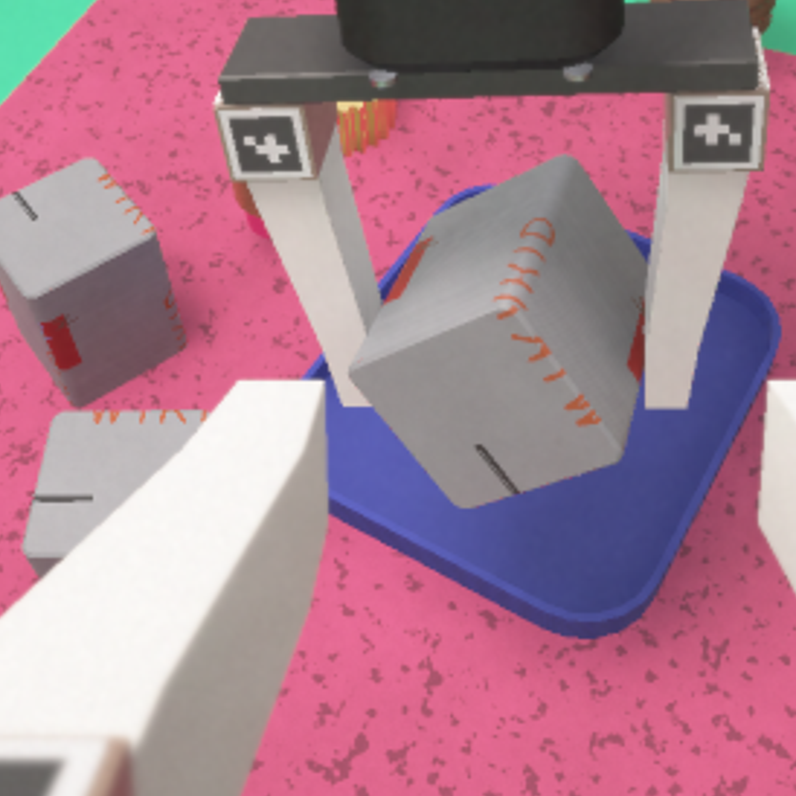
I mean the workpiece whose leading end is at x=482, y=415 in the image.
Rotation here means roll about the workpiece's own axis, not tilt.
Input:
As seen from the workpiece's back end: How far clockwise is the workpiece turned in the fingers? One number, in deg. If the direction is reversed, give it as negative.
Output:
+31

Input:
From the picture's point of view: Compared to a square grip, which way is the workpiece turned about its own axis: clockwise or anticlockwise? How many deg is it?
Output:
anticlockwise, 31°

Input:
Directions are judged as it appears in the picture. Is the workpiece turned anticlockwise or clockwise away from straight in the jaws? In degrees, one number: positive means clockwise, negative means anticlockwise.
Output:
-31
